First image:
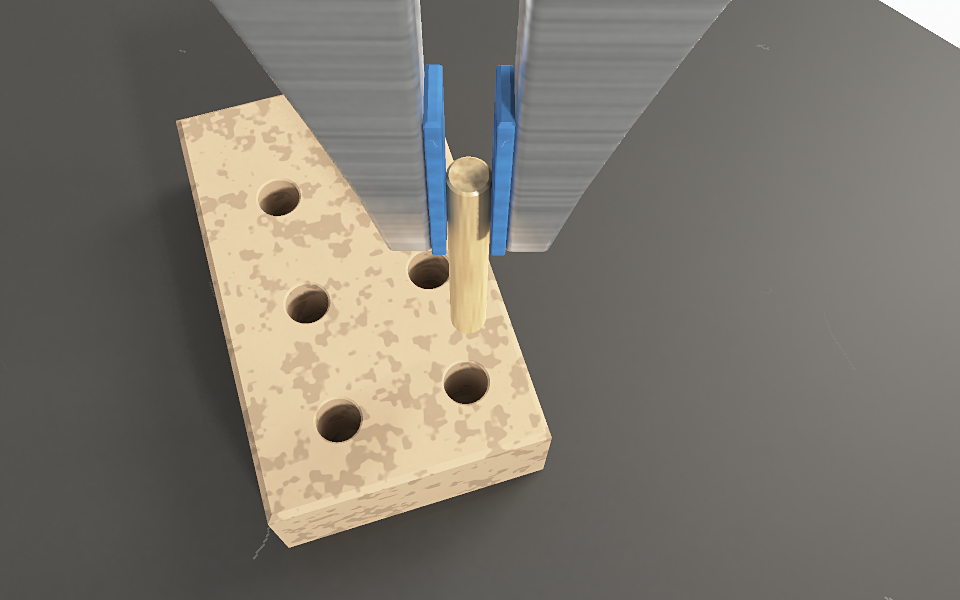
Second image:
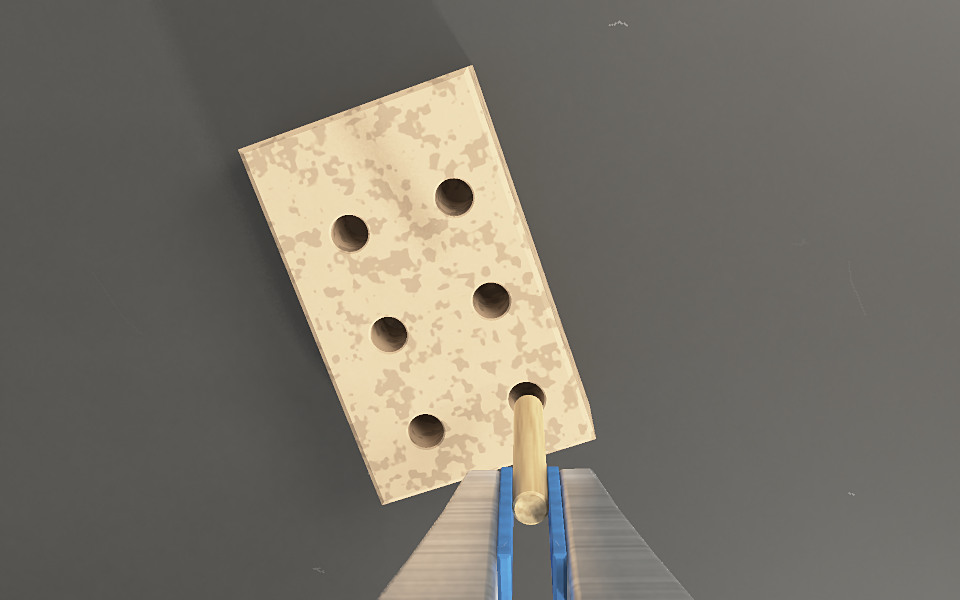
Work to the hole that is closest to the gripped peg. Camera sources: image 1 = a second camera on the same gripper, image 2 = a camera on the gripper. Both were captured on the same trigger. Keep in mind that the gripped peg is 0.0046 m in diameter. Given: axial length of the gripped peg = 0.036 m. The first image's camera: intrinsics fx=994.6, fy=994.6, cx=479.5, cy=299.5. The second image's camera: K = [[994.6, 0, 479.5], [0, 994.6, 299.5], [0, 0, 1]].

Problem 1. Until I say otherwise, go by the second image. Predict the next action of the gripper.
Shift the gripped peg 3.8 mm away from the camera. Then push it straight in.
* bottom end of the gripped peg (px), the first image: (468, 317)
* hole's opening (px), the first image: (465, 382)
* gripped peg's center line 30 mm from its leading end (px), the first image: (468, 203)
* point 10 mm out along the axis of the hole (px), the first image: (465, 357)
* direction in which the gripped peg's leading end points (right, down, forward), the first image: [-0.01, 0.41, 0.91]
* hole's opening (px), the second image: (526, 399)
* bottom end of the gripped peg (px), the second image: (528, 407)
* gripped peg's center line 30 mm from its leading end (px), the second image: (530, 489)
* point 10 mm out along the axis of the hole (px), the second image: (526, 420)
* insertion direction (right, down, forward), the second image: [0.04, -0.25, 0.97]
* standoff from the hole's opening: 14.3 mm
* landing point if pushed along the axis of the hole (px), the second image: (527, 378)
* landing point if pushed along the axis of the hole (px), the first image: (468, 357)
